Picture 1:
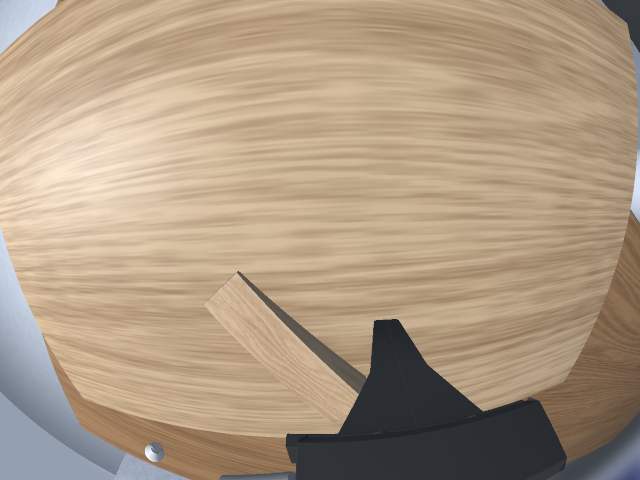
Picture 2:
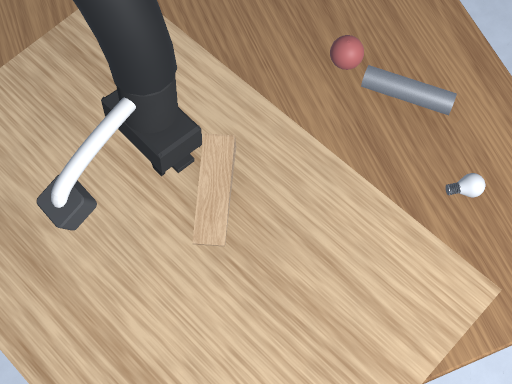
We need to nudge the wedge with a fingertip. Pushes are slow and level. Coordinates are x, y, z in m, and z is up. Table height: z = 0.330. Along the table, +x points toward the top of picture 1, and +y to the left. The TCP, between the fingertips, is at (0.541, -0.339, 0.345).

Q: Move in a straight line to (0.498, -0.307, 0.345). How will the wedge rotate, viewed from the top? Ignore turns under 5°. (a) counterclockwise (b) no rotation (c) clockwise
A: c
